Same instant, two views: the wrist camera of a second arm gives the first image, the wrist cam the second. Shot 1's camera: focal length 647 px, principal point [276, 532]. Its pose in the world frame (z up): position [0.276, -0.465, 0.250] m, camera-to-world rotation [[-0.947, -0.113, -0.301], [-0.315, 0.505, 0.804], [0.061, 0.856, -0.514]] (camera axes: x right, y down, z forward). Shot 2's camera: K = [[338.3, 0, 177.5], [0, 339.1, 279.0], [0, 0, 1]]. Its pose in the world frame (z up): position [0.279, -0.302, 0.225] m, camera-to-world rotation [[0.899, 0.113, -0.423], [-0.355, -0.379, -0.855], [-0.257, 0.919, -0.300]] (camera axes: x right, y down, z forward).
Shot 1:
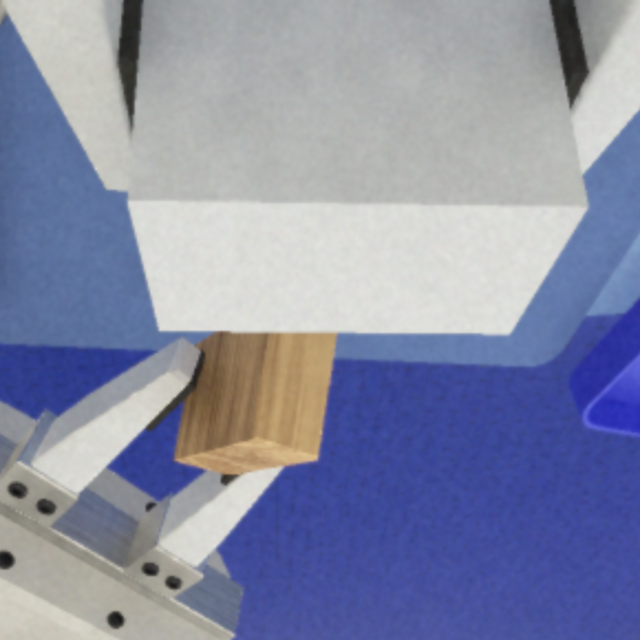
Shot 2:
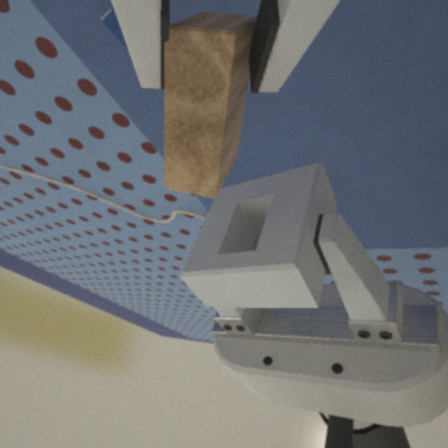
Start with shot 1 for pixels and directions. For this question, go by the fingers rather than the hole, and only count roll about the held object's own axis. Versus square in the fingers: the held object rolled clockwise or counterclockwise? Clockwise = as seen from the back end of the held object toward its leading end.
clockwise

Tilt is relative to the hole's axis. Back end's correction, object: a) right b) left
a

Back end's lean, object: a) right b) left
b

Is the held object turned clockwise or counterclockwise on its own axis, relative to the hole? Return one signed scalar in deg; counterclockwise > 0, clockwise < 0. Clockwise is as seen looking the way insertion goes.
+6

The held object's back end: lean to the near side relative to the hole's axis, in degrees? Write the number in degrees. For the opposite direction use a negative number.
-13

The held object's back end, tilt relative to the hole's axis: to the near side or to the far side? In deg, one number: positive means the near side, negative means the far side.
-13

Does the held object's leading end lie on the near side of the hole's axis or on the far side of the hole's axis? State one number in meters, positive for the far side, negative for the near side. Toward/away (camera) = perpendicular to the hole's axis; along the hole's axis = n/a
-0.010

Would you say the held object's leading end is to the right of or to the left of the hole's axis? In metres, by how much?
left, 0.002 m

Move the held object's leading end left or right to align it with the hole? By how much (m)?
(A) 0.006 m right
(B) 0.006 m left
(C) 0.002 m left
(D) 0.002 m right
D
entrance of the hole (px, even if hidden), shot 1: [331, 203]
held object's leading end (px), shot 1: [298, 378]
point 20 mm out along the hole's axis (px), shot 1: [319, 292]
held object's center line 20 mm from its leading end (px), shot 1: [247, 398]
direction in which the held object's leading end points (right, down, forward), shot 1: [0.53, -0.01, -0.85]
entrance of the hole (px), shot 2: [245, 224]
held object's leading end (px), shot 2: [203, 172]
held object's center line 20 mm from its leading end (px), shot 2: [209, 102]
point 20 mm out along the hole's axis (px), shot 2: [222, 184]
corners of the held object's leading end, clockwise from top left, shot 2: [194, 151], [234, 158], [213, 198], [166, 188]
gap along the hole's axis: 0.032 m
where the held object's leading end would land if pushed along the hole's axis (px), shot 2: [246, 242]
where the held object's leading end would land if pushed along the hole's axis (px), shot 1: [311, 258]

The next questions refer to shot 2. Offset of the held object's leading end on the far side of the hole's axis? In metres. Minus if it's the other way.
-0.010

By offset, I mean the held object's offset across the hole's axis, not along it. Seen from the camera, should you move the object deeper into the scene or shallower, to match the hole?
Deeper
